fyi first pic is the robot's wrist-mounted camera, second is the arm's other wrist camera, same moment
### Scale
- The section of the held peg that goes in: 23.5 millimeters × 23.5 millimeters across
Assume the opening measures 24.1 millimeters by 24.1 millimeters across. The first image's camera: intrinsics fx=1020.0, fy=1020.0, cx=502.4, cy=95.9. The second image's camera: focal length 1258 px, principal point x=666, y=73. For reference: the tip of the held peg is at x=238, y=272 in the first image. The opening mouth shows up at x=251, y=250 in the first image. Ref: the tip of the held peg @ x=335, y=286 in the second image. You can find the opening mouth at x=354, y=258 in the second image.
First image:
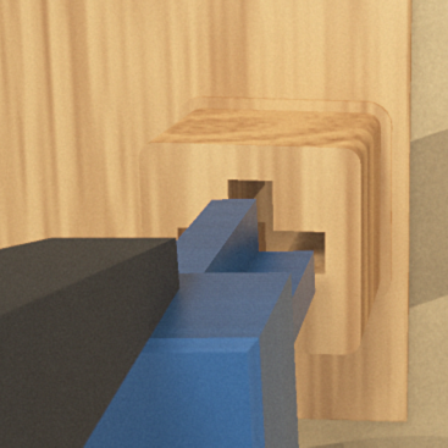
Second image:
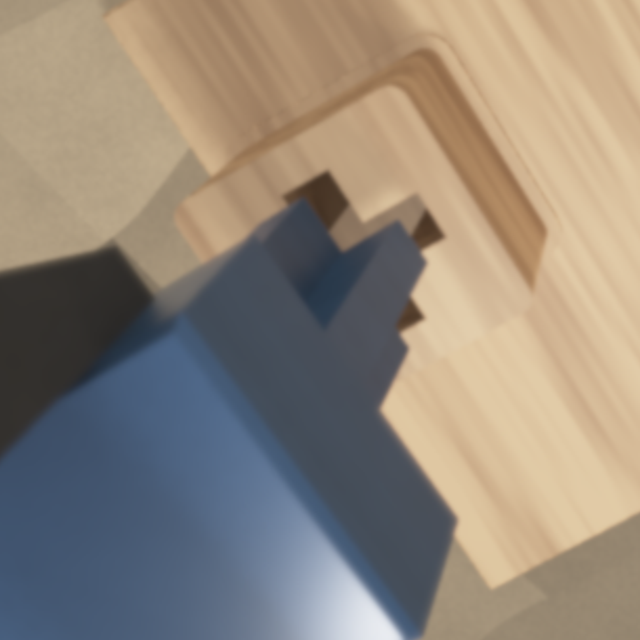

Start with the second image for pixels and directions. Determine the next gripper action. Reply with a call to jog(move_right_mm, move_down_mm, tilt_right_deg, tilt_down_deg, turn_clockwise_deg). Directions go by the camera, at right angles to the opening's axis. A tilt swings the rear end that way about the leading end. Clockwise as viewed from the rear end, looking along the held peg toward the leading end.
jog(0.2, -0.2, 1, -1, 2)
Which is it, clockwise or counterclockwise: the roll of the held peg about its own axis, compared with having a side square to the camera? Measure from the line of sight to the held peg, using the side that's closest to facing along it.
Clockwise
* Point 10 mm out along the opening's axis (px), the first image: x=235, y=273
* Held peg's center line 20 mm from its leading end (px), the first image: x=203, y=327
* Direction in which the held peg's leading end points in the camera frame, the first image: [-0.02, -0.20, 0.98]
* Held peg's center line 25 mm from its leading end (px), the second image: x=271, y=379
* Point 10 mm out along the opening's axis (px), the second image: x=336, y=286
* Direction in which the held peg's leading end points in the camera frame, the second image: [0.01, -0.23, 0.97]
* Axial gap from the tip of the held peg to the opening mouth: 9.5 mm
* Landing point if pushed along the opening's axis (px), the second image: x=353, y=259
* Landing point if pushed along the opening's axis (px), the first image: x=253, y=250
